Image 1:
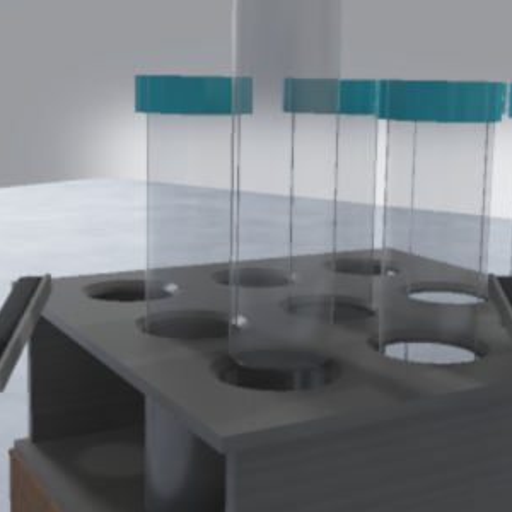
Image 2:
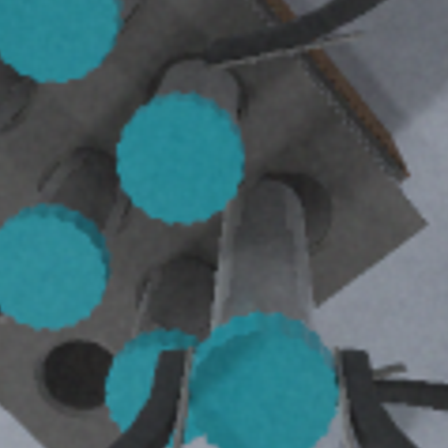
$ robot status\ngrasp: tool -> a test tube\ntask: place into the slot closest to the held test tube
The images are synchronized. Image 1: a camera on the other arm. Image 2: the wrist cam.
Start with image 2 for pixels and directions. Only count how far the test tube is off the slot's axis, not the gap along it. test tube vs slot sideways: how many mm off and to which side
7 mm, left
